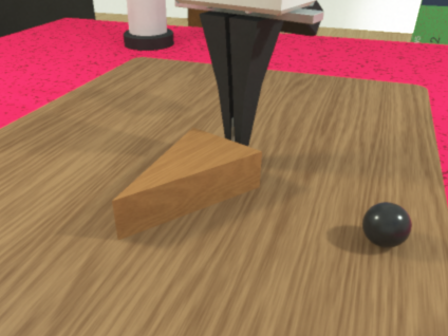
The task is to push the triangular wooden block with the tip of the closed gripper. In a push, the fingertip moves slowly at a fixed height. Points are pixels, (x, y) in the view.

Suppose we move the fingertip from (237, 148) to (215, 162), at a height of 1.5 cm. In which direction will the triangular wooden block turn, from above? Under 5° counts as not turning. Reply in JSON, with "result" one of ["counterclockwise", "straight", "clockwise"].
{"result": "straight"}
